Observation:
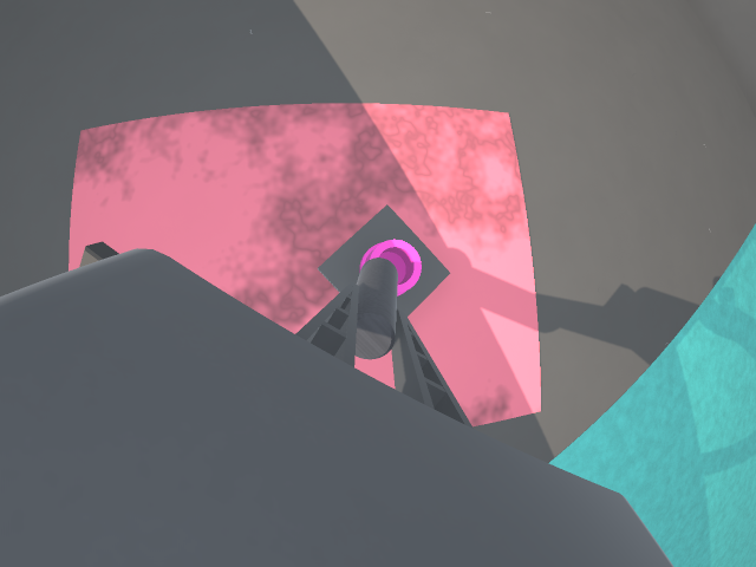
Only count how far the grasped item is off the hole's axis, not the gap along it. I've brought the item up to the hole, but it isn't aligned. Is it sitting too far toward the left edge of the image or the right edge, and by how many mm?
The left edge, 11.7 mm

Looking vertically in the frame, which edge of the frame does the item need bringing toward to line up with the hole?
The top edge

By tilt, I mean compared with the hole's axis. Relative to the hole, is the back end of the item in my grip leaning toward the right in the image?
No

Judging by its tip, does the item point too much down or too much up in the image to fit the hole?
up

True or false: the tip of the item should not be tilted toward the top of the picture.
True

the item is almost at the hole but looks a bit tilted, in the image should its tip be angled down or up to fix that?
its tip should be angled down.
